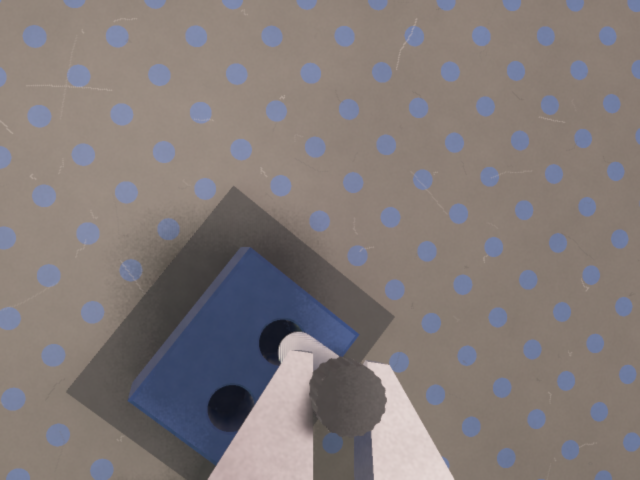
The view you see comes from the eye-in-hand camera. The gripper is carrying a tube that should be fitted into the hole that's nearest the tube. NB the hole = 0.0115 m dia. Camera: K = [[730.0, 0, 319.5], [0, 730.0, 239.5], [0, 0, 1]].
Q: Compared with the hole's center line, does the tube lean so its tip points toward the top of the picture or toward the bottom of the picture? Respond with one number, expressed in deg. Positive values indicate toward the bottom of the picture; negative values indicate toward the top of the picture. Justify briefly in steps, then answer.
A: Tip at (297, 351)
50 mm back along its center line: (348, 397)
If it were straight, that would be at (352, 394)
The difference has a component of 2.9 px toward the bottom of the picture
At about 6.31 px/mm, that's 2.9 / 6.31 = 0.5 mm
Its rear end leans asin(0.5 / 50) = 1° that way, so its tip points toward the top of the picture
Final answer: -1
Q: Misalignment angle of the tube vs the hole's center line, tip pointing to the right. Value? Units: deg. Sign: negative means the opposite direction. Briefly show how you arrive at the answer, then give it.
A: Tip at (297, 351)
50 mm back along its center line: (348, 397)
If it were straight, that would be at (352, 394)
The difference has a component of 4.0 px to the left
At about 6.12 px/mm, that's 4.0 / 6.12 = 0.7 mm
Its rear end leans asin(0.7 / 50) = 1° that way, so its tip points to the right
Final answer: +1
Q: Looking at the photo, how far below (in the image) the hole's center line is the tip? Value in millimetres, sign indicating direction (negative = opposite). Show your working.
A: Tip at (297, 351), hole at (282, 343)
Gap along the axis ≈ 16.3 mm
Pushed straight in, it lands at (286, 342)
Its miss has a component of 0.2 px toward the top of the picture
Scale that way ≈ 4.04 px/mm
Offset = 0.2 / 4.04 = 0.0 mm
Final answer: 0.0
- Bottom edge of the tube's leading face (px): (297, 369)
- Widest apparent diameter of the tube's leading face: 37 px
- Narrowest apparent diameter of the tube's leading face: 35 px
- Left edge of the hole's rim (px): (259, 343)
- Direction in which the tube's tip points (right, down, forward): [-0.19, 0.00, 0.98]
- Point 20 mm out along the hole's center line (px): (296, 354)
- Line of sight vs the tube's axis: 13°
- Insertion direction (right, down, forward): [-0.20, 0.01, 0.98]
